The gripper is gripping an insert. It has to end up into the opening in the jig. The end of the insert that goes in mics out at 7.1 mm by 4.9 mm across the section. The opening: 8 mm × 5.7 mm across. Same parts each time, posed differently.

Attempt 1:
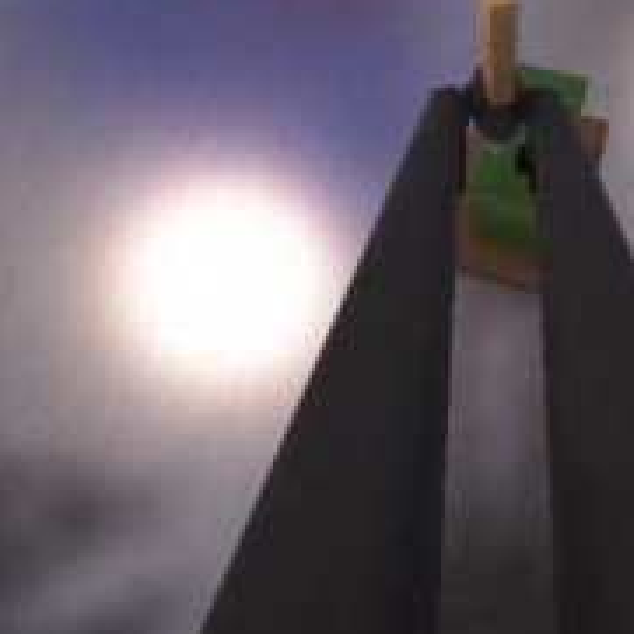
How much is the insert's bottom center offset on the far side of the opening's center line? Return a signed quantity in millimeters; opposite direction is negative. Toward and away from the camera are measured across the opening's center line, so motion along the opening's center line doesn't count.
0.6

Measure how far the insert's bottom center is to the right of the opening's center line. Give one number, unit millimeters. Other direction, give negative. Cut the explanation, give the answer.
-7.2

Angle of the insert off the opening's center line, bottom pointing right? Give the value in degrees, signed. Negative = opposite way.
0
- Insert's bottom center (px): (497, 139)
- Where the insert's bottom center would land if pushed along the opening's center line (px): (497, 154)

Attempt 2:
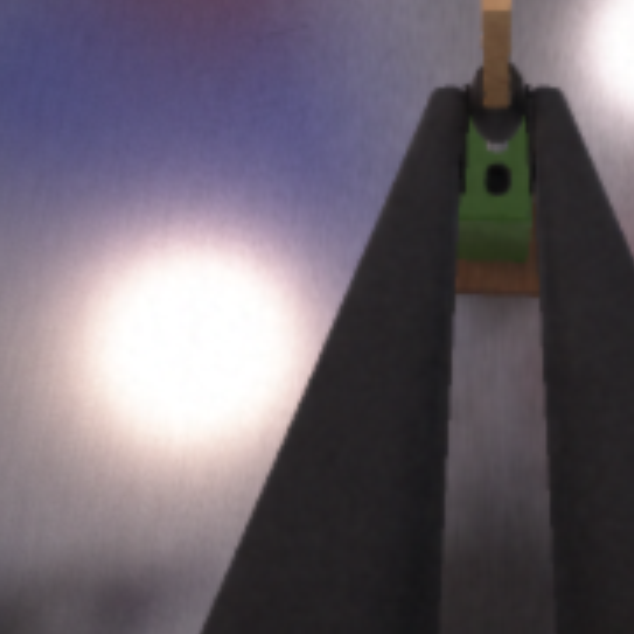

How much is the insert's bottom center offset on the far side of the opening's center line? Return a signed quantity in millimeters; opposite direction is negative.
0.1

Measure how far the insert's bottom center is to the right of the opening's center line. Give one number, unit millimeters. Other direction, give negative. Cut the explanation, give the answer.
-0.1

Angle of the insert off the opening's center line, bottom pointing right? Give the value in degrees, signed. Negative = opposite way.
0
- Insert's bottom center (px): (497, 138)
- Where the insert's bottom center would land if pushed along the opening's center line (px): (497, 178)

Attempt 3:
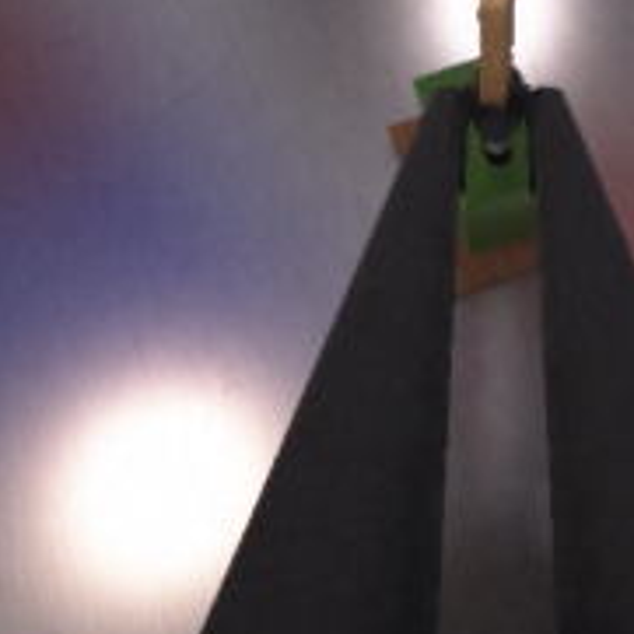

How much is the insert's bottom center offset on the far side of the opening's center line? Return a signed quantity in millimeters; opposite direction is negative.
-0.1

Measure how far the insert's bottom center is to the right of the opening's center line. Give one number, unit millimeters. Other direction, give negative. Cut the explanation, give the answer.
0.0

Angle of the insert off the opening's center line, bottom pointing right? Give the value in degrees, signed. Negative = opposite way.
0
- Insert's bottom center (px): (497, 138)
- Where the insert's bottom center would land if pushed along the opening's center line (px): (497, 148)

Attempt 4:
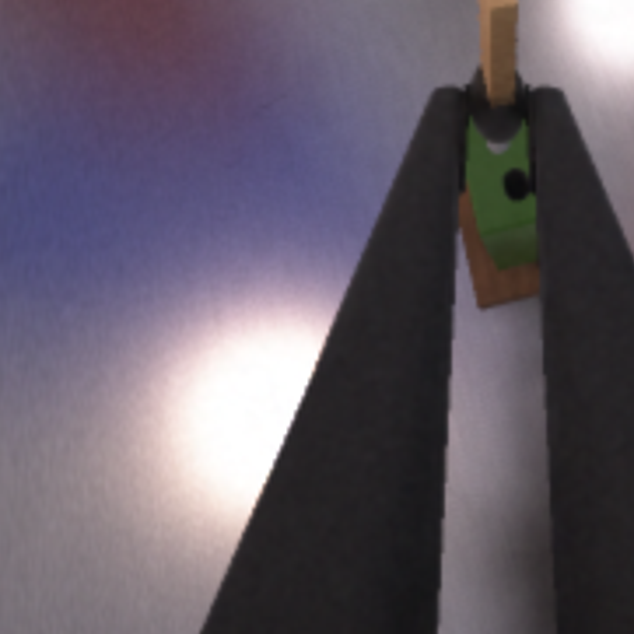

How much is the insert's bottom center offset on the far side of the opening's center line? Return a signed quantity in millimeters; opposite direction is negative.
0.9

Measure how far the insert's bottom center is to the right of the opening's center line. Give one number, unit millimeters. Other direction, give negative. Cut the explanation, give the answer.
-0.9

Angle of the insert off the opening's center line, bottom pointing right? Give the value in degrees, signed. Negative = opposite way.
-7
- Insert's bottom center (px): (497, 138)
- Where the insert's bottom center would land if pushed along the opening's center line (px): (511, 182)

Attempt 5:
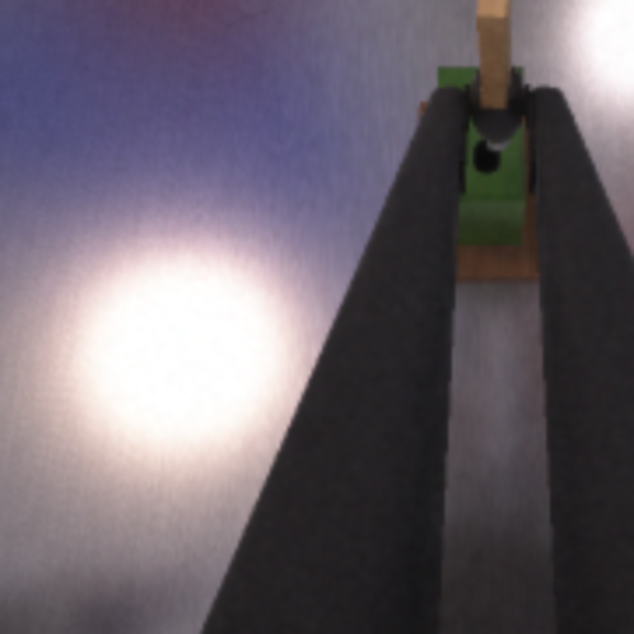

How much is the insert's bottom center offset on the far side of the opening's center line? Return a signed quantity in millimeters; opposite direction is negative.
0.2

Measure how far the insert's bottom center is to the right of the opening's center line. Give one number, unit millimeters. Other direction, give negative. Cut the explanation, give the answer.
2.6

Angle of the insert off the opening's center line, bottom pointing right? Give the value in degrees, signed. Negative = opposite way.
1
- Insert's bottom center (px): (498, 136)
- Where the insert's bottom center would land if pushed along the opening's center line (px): (498, 155)
